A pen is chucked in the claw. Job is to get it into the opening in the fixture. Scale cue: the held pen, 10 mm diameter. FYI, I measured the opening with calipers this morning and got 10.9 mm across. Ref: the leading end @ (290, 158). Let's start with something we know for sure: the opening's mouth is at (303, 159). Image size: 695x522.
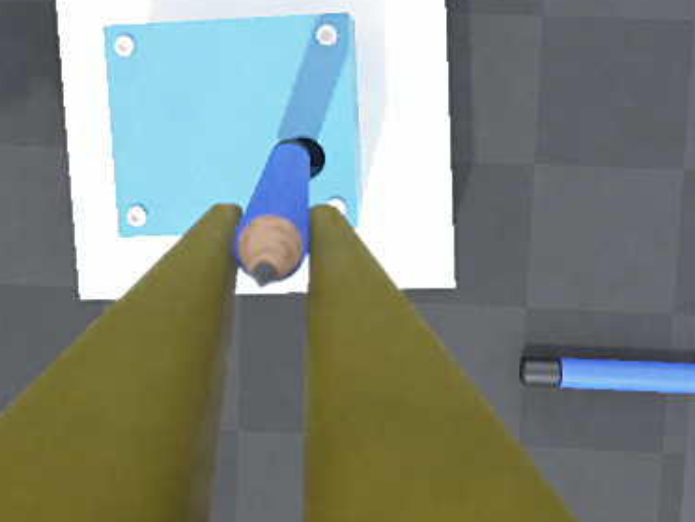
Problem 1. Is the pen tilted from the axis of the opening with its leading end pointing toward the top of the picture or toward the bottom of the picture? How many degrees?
up, 0.2°
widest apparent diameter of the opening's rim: 43 px
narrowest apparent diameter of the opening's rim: 42 px
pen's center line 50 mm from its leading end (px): (284, 185)
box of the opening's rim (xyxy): [282, 137, 324, 180]
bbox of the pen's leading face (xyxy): [273, 142, 306, 175]
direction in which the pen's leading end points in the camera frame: [-0.01, -0.13, 0.99]
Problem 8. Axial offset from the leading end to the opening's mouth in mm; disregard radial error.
Unclear from nearly end-on: about 0 to 25 mm. A look from the side would settle it.
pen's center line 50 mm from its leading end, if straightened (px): (265, 184)
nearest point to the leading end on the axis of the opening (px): (301, 161)
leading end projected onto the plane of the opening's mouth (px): (292, 156)
